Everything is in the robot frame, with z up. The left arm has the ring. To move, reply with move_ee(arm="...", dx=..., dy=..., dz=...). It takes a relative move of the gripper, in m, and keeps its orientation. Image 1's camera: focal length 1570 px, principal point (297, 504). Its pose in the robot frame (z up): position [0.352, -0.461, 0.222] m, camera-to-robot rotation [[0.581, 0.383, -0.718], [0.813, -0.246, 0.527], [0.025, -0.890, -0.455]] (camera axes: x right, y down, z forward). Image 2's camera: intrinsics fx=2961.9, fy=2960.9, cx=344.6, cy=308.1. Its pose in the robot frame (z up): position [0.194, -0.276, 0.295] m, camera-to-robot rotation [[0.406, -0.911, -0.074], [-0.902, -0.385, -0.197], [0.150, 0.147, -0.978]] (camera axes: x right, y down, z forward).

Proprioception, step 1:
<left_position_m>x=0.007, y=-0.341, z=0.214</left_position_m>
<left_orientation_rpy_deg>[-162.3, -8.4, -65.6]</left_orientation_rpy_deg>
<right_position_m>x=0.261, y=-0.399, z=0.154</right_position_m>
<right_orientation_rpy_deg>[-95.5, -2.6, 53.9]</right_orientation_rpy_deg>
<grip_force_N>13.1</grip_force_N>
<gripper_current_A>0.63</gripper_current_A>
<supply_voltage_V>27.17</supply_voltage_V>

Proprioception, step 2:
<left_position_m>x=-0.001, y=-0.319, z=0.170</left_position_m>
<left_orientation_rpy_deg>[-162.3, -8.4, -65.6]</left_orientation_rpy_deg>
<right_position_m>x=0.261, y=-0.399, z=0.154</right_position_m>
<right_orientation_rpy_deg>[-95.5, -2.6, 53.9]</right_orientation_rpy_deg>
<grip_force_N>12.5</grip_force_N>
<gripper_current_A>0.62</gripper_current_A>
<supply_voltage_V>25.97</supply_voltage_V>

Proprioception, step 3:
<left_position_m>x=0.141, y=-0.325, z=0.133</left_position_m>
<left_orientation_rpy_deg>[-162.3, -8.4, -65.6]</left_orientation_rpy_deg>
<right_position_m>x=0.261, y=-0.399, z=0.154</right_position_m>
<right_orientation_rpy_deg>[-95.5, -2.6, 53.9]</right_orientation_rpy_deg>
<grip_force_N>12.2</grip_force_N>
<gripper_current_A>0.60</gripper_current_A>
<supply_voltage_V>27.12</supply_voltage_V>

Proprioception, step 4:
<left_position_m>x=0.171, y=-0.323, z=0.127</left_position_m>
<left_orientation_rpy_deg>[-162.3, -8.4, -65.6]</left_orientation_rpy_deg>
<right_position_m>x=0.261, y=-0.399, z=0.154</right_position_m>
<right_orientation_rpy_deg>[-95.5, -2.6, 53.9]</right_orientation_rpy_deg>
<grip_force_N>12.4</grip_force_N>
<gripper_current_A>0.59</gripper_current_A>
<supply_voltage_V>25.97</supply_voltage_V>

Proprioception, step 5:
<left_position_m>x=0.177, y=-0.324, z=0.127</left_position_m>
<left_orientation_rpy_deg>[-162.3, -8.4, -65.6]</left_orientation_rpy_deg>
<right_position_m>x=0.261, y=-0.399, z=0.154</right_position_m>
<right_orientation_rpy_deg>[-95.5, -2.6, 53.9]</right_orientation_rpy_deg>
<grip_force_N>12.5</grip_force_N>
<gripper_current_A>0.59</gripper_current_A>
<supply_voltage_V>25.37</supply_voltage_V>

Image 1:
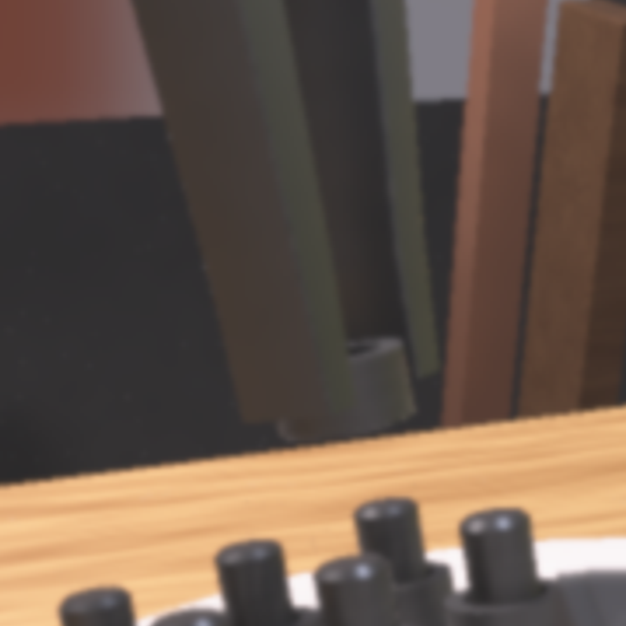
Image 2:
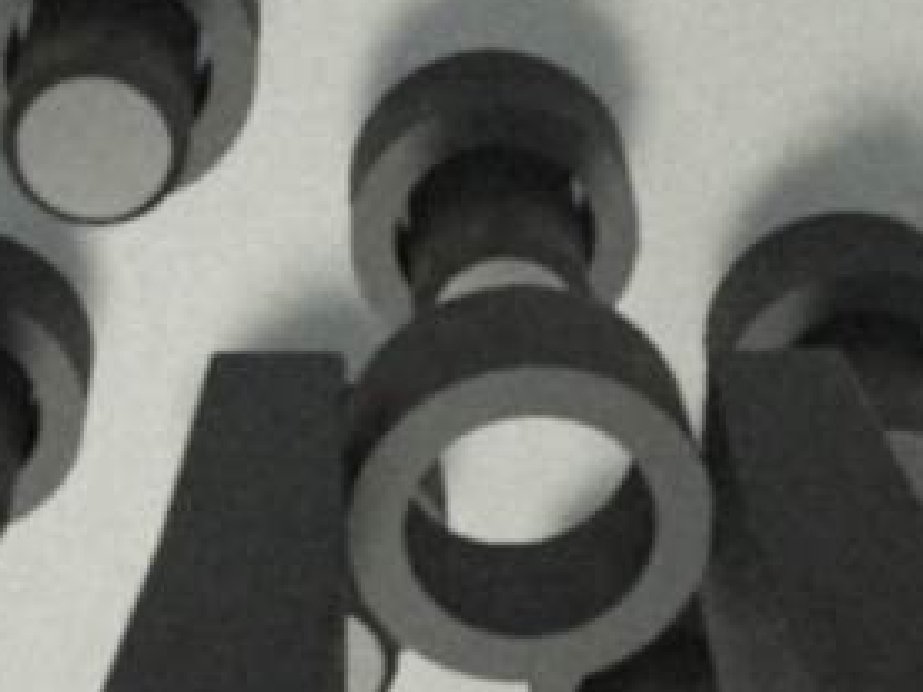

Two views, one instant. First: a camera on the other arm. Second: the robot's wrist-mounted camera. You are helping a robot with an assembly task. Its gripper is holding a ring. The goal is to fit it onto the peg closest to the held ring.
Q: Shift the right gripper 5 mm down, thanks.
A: move_ee(arm="right", dx=0.000, dy=0.000, dz=-0.005)
